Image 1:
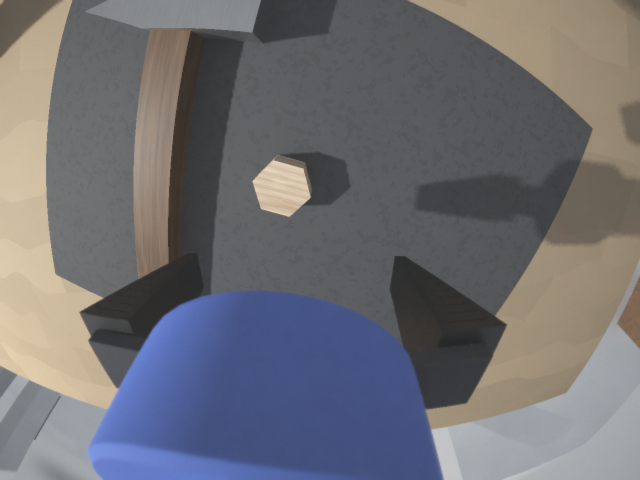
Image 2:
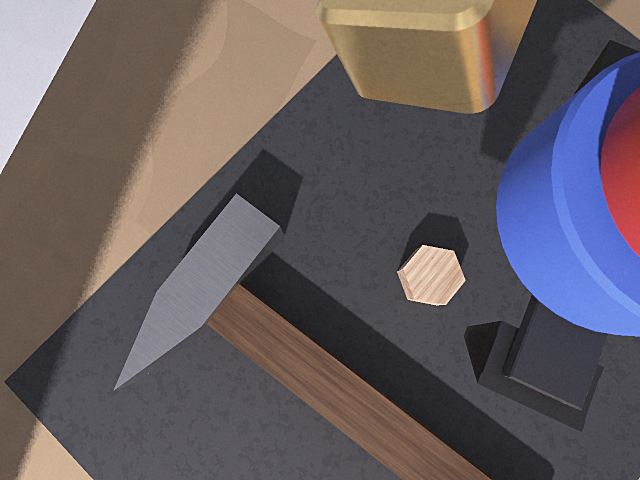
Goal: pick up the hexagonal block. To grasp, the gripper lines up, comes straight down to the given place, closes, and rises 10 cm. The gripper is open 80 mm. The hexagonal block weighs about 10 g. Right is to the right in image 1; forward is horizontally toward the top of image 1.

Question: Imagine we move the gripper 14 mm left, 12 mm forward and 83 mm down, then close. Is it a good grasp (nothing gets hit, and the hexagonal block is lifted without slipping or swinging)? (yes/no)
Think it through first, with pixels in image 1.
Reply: Open fingertips: [223, 189] and [345, 188]
Their height above the table: 8 mm
Way in: clear.
The fingers overlap it by 13 mm from their tips.
Width at the pads: 34 mm
Once gripped, the pads press on it head-on.
Weight: about 10 g
Center of mass: [283, 184], 3 mm horizontally from the middle of where it's gripped
The pads can hold that.
Answer: yes

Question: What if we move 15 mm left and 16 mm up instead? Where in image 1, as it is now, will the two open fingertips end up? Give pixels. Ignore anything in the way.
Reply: [154, 289] and [359, 296]

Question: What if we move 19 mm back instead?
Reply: [209, 305] and [386, 309]

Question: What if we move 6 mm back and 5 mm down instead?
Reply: [207, 276] and [387, 279]

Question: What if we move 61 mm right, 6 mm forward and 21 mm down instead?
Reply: [342, 236] and [495, 238]

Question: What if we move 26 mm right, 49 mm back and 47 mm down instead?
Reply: [280, 298] and [406, 298]

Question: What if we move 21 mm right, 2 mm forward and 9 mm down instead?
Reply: [251, 255] and [433, 257]

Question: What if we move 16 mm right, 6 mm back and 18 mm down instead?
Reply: [247, 262] and [415, 263]
